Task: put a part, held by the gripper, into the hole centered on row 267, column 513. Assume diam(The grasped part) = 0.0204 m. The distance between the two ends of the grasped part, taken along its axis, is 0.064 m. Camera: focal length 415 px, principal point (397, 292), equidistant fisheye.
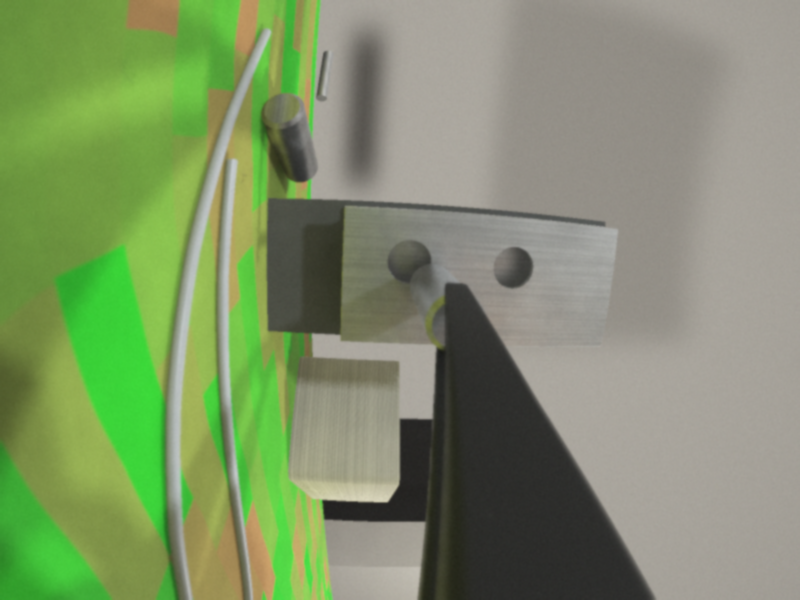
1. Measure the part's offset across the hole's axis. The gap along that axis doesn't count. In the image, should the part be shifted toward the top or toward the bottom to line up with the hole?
Toward the top

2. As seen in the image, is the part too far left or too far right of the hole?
Too far left

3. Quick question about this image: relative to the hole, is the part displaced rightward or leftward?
It's displaced leftward.

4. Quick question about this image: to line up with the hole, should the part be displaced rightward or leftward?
It should be displaced rightward.
